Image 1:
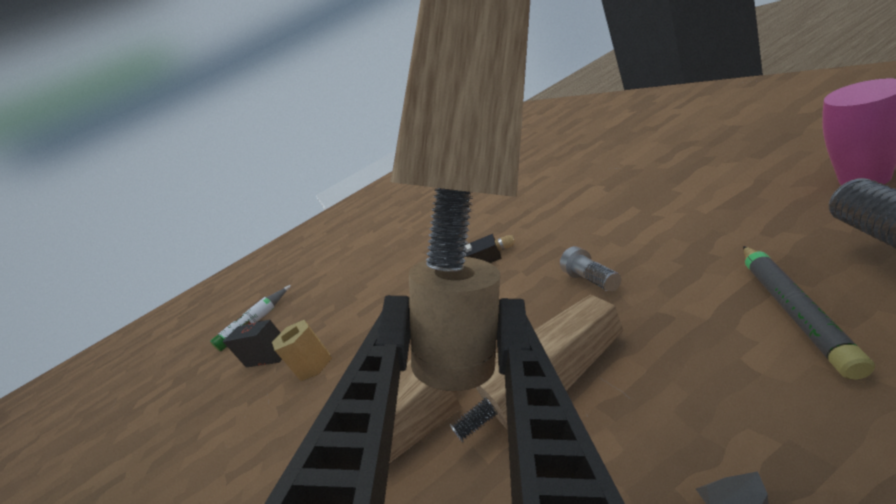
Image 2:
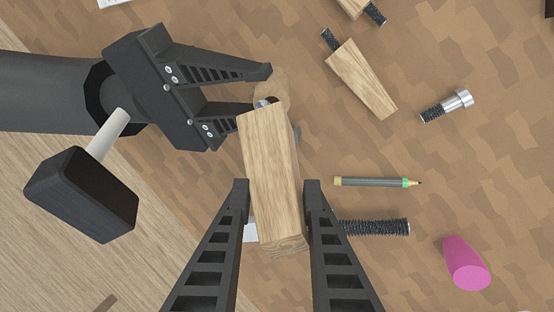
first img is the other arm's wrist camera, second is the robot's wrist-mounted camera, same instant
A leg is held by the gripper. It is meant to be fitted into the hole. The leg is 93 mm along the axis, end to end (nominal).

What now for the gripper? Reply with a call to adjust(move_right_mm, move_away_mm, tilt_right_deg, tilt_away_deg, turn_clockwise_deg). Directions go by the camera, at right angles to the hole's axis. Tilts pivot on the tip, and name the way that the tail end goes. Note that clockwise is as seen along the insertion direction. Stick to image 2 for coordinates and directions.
adjust(5.5, 0.2, -9, -2, 0)

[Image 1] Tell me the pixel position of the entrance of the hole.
(454, 272)

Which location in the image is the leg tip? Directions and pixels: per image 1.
(445, 266)

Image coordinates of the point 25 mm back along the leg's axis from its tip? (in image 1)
(456, 166)

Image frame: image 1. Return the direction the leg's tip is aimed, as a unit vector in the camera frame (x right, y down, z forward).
[-0.11, 0.97, 0.22]

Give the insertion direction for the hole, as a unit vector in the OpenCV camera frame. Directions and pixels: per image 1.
[-0.01, 0.94, 0.34]

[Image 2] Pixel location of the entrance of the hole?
(271, 103)

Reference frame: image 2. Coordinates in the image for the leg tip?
(262, 105)

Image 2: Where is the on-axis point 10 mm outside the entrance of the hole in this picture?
(271, 112)

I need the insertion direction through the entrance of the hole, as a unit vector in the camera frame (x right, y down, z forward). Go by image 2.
[0.02, -0.70, 0.72]

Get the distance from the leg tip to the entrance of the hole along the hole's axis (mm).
3.6

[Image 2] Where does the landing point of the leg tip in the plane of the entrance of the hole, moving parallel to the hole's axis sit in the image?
(263, 102)

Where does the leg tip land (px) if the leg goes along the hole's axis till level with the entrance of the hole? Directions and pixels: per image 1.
(444, 279)
